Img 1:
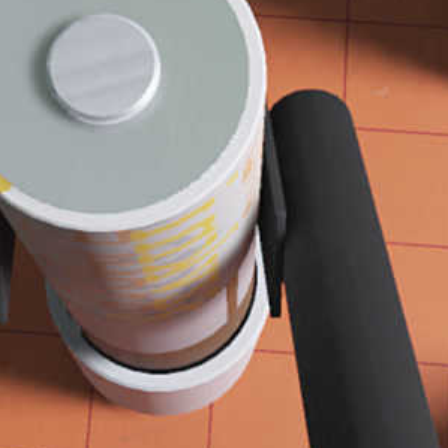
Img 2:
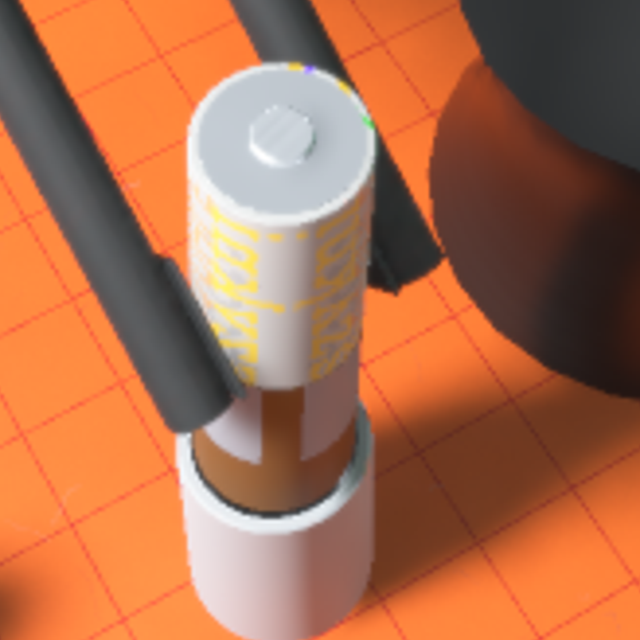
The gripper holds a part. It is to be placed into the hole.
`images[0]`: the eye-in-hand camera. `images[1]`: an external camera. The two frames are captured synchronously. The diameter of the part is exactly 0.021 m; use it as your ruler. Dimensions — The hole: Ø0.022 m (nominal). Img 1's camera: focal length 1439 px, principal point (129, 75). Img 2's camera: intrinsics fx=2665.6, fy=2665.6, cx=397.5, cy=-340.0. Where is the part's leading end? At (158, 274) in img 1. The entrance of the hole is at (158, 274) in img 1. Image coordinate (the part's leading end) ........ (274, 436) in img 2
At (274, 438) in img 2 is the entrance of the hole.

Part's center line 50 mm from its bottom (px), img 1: (126, 154)
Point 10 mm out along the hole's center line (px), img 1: (157, 258)
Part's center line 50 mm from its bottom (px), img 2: (279, 234)
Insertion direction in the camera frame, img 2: [-0.01, 0.68, 0.74]
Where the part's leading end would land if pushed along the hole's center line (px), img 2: (274, 438)
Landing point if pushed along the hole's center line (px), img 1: (159, 275)
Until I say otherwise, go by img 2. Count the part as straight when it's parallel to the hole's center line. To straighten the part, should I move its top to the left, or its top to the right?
Top to the left
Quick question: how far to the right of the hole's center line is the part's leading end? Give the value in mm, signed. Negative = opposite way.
0
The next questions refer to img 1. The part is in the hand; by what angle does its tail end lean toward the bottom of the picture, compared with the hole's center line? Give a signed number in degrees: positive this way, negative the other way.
-1.0
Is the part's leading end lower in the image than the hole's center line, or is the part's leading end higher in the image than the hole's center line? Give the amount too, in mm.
0 mm
